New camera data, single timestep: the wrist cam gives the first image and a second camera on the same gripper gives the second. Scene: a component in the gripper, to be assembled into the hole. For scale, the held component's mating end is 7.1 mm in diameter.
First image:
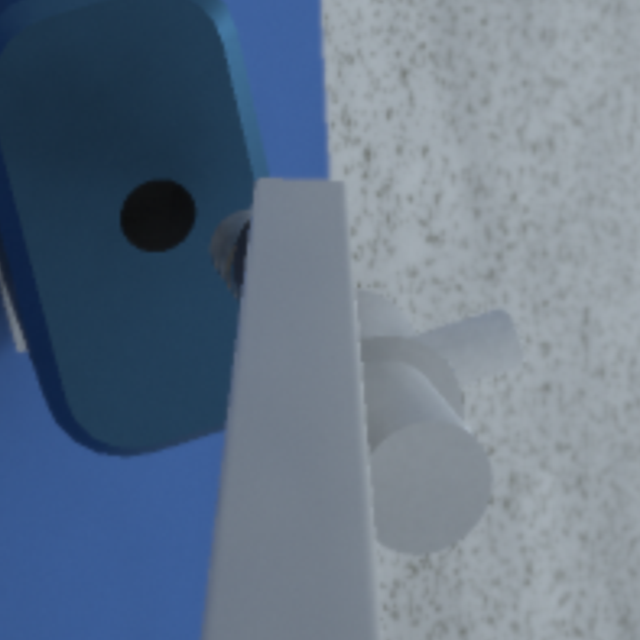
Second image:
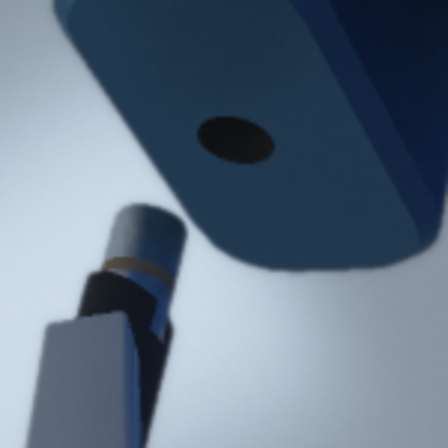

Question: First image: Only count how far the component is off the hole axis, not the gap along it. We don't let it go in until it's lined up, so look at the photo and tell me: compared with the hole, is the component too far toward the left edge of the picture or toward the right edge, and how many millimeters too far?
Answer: Toward the right edge, 6.1 mm
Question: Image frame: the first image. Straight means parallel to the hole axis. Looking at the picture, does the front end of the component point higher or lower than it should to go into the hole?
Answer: lower
